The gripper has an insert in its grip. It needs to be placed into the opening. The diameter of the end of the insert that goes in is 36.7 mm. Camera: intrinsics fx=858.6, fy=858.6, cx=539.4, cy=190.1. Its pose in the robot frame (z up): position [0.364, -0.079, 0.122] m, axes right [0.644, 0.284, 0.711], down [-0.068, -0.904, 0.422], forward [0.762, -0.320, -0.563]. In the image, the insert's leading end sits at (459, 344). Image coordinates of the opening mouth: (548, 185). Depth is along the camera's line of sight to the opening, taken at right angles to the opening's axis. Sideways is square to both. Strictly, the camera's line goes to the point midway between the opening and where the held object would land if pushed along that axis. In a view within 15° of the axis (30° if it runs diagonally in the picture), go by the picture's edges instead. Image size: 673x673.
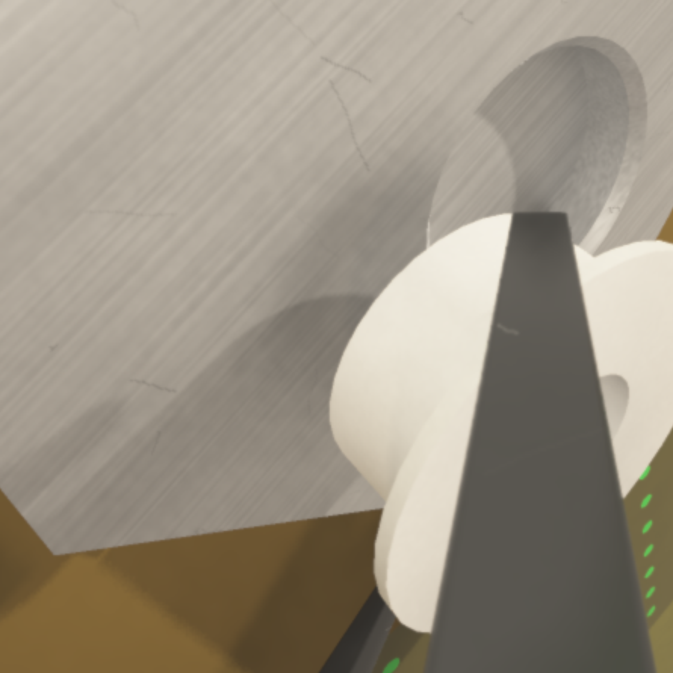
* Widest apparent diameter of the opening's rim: 285 px
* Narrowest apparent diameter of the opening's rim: 160 px
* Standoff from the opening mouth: 9 mm
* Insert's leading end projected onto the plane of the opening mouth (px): (411, 306)
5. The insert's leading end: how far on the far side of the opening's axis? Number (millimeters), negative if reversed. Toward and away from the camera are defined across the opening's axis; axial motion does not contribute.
-10
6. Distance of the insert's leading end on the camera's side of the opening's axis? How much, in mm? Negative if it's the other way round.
10
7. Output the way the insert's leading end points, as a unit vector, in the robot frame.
[0.02, 0.04, -1.00]
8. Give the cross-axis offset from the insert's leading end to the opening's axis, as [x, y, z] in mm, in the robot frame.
[20.7, 15.9, 0.0]
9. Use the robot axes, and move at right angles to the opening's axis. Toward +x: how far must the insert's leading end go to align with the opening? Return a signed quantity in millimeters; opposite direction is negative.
21
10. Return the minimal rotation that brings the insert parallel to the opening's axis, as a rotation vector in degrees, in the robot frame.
[-2, 1, 0]
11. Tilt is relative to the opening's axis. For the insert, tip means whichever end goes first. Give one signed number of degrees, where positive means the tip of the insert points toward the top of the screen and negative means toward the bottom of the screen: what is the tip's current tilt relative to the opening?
3
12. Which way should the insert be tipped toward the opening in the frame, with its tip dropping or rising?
dropping
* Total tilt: 3 degrees
